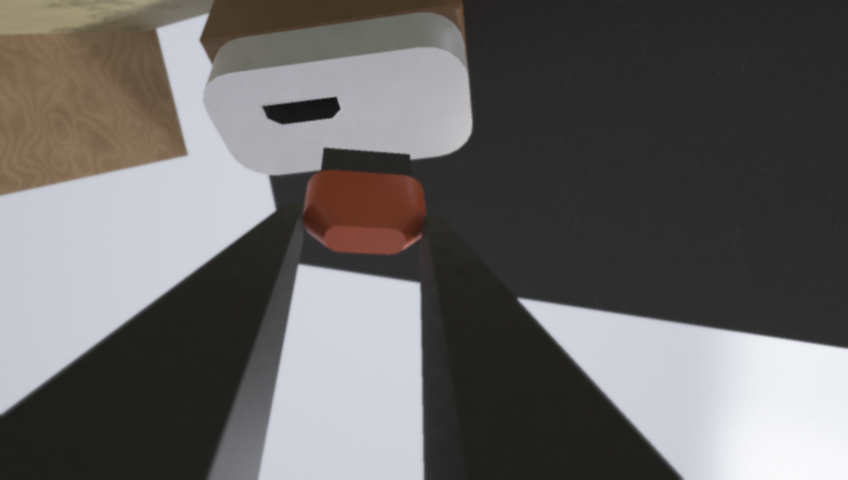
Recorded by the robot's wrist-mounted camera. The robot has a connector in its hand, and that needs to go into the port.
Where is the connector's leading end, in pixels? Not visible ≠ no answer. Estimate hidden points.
(366, 162)
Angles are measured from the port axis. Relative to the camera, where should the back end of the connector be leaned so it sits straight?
Away from the camera
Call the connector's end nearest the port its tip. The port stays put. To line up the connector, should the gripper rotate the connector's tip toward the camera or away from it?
Rotate the tip 12° toward the camera.
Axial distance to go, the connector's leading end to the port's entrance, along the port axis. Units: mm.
27 mm
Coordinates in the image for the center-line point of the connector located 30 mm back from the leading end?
(365, 238)
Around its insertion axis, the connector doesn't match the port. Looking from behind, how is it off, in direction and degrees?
Clockwise by 16°
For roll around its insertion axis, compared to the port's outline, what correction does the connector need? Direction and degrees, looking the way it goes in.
Counterclockwise 16°
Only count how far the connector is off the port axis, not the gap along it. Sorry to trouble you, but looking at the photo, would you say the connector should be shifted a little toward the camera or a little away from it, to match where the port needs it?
away
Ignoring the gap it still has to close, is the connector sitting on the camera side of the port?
Yes
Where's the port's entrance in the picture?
(303, 111)
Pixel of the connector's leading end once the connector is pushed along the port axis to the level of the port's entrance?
(369, 96)
